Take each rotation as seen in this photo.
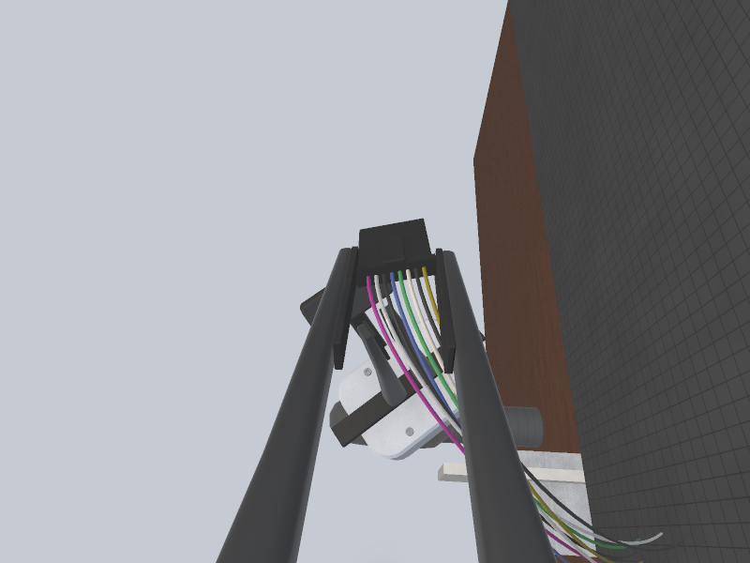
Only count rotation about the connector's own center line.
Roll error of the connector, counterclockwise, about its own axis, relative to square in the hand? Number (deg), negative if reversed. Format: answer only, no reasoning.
11
